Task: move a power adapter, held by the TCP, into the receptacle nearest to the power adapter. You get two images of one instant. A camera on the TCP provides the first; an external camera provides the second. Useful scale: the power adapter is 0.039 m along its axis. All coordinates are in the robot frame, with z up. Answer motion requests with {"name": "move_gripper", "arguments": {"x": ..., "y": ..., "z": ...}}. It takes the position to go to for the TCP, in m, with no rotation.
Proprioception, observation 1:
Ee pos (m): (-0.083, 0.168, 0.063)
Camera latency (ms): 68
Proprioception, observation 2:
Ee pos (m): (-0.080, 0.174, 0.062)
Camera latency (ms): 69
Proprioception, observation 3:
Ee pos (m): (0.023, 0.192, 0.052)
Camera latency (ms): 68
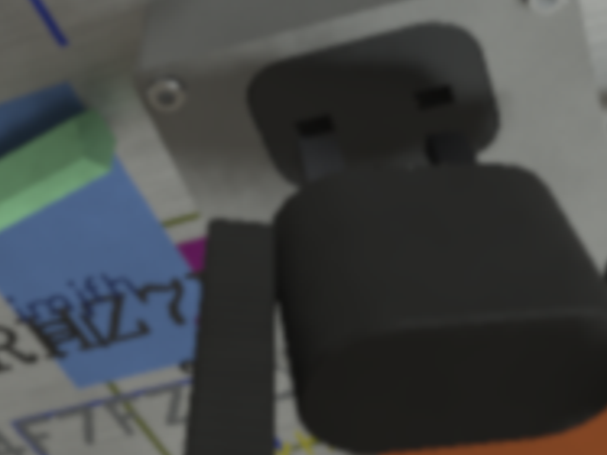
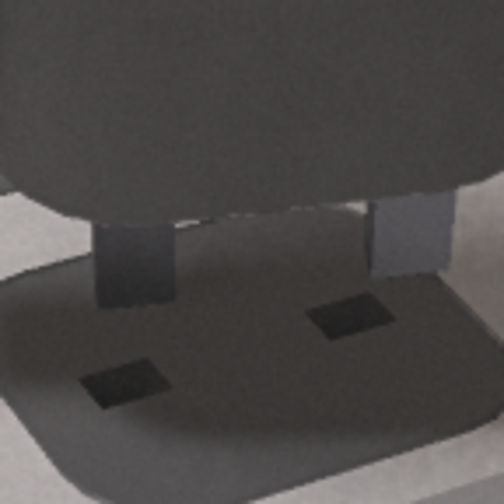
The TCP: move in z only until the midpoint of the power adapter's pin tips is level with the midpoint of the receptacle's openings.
{"name": "move_gripper", "arguments": {"x": 0.023, "y": 0.192, "z": 0.043}}
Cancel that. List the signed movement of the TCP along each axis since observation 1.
(0.106, 0.024, -0.011)
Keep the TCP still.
{"name": "move_gripper", "arguments": {"x": 0.023, "y": 0.192, "z": 0.052}}
